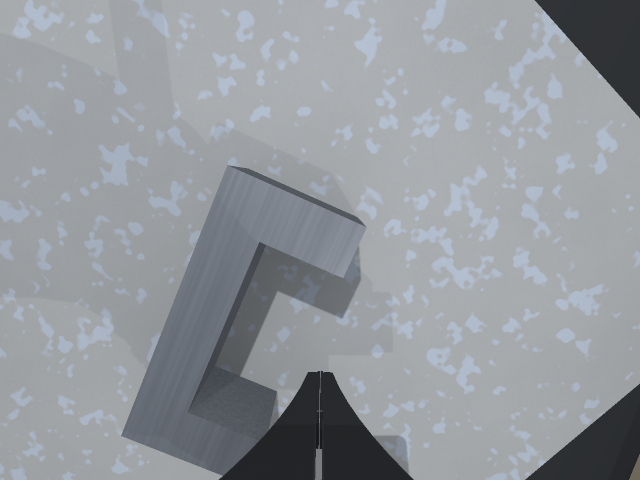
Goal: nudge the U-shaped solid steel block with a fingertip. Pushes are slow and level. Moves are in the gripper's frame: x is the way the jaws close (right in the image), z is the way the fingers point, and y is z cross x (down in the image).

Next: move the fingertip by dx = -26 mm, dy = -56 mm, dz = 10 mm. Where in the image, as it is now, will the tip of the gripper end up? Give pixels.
(244, 227)

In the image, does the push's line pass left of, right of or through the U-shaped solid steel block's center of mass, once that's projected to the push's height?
Right of it

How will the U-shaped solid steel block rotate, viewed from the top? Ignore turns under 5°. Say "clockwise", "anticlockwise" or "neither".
anticlockwise

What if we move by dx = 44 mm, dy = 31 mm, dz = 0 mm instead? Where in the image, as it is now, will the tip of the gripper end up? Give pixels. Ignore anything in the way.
(434, 455)
